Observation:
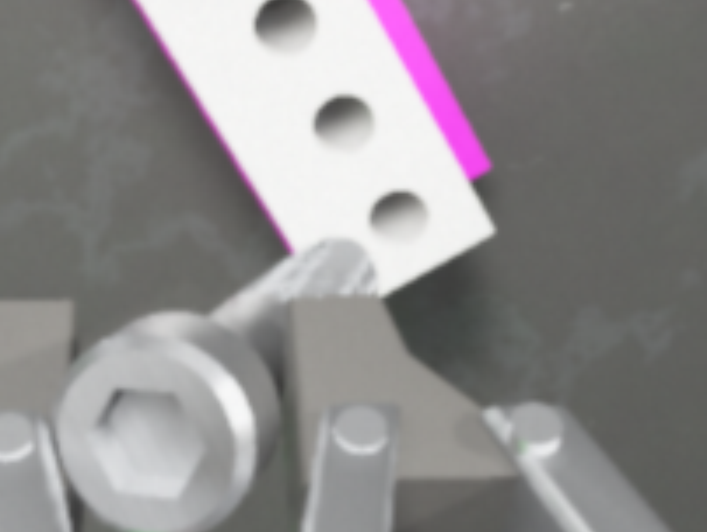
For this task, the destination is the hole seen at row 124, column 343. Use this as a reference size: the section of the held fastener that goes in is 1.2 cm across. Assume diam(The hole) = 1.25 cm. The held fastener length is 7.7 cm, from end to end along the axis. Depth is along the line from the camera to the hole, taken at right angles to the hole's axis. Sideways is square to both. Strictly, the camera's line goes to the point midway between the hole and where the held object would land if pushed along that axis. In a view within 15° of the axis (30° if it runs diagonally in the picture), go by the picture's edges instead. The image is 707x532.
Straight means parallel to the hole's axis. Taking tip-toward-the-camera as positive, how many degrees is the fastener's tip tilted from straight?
-16 degrees
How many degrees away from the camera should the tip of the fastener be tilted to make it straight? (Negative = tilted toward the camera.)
-16°
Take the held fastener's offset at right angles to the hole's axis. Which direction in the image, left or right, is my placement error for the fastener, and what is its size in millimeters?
Left, 8.9 mm
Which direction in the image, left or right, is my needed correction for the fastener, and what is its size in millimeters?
Right, 8.9 mm
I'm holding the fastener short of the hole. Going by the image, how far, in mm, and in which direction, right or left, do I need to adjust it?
8.9 mm, right
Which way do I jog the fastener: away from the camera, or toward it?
away
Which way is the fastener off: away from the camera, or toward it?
toward
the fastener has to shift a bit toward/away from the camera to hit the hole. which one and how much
away, 6.3 mm
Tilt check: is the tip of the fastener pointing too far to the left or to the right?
right
